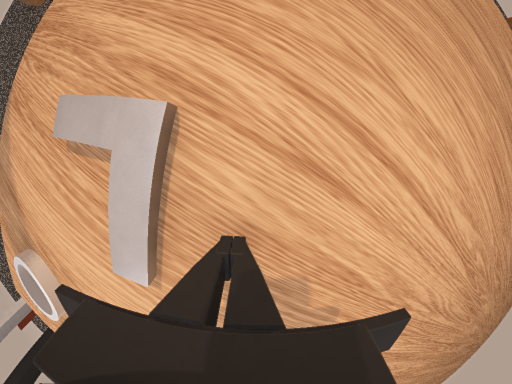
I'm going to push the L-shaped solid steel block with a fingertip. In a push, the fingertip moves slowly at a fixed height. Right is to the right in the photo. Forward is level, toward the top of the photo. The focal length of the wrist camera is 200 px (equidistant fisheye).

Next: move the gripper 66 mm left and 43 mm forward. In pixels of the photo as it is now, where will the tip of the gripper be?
[124, 177]

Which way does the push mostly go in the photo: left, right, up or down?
left

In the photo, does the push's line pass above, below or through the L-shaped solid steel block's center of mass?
Through it

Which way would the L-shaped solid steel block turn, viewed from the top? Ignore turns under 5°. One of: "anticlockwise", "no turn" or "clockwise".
no turn

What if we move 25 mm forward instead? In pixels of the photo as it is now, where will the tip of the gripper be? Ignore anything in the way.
[231, 208]

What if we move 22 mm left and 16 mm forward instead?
[193, 222]
